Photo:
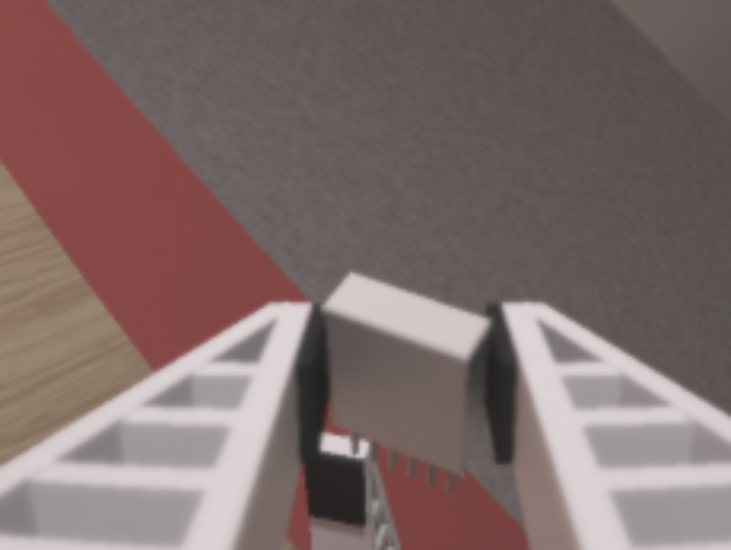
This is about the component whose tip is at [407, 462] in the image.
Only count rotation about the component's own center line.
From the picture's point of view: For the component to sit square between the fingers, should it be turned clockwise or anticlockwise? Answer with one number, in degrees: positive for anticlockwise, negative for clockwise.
+27

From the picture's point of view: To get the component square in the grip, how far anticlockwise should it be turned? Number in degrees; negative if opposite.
+27

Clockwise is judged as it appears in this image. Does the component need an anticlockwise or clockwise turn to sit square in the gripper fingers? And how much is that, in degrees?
27 degrees anticlockwise
